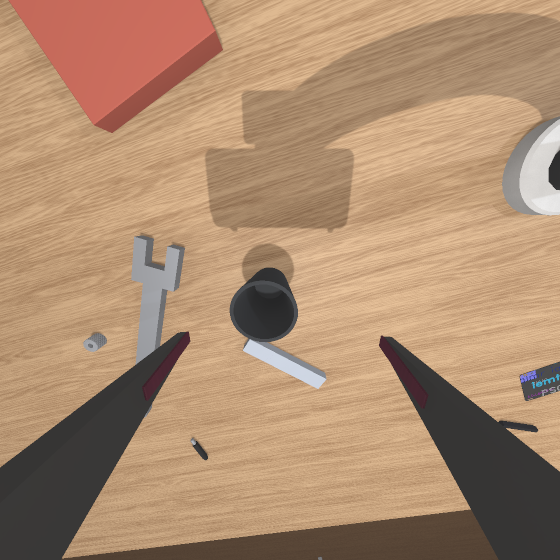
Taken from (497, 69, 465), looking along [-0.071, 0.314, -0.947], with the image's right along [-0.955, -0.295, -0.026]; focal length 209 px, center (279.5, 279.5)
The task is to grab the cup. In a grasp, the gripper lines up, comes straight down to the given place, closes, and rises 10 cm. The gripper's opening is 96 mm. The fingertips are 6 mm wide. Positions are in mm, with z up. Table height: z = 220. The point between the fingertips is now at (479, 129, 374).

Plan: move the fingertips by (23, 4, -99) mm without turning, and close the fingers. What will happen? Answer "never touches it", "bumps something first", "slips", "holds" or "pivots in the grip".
slips

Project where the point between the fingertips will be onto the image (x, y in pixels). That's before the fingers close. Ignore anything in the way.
(260, 274)

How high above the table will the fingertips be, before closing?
55 mm

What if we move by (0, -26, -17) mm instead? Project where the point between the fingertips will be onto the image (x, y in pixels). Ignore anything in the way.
(298, 280)

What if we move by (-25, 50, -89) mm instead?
(293, 333)
